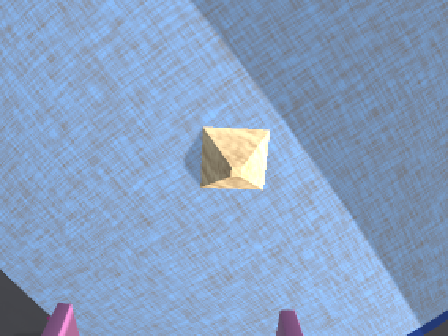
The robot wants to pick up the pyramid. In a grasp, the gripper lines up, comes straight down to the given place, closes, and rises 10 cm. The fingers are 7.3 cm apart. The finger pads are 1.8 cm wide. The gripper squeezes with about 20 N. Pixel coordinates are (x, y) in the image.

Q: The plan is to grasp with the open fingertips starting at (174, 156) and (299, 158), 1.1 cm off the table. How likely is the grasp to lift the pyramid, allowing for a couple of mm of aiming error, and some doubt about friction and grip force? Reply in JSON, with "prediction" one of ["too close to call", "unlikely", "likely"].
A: {"prediction": "unlikely"}
